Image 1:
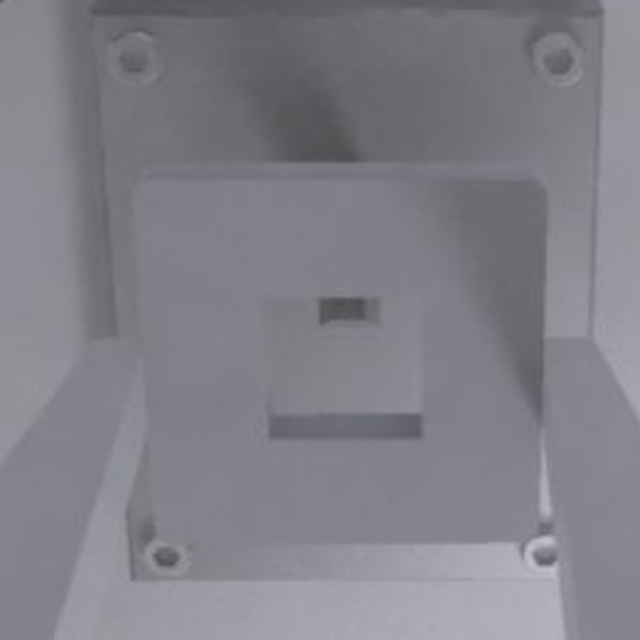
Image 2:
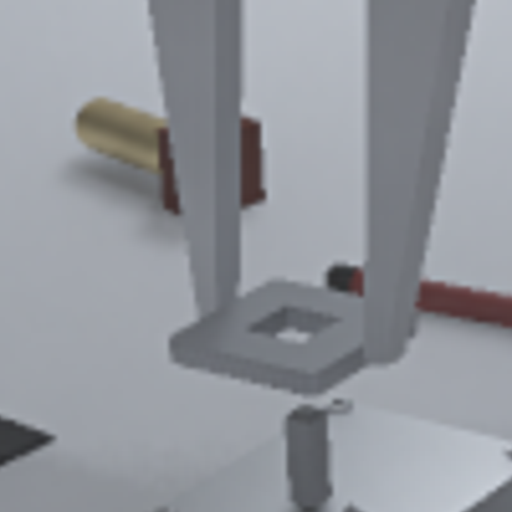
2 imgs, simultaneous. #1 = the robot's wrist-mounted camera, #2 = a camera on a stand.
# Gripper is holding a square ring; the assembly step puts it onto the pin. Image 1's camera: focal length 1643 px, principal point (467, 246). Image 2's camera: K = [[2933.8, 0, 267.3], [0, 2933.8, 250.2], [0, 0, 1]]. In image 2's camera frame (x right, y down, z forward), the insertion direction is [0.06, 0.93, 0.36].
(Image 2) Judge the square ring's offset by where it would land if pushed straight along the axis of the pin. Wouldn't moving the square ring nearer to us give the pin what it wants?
No
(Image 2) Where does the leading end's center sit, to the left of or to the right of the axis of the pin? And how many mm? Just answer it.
left, 1.4 mm
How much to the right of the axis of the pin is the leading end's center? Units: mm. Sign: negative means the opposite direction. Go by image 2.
-1.4
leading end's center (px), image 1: (346, 346)
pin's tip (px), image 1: (348, 304)
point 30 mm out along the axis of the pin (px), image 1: (332, 427)
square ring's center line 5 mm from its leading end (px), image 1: (344, 366)
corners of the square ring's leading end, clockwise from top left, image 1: (140, 161), (544, 161), (535, 515), (163, 517)
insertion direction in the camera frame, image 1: [-0.02, -0.35, 0.94]
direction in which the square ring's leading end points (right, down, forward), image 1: [-0.02, -0.35, 0.94]
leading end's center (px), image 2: (295, 348)
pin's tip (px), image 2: (305, 408)
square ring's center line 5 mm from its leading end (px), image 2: (293, 326)
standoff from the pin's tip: 14.7 mm
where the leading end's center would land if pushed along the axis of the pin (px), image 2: (299, 410)
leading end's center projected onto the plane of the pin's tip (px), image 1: (353, 291)
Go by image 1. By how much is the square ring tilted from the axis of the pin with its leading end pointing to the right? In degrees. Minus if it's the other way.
0
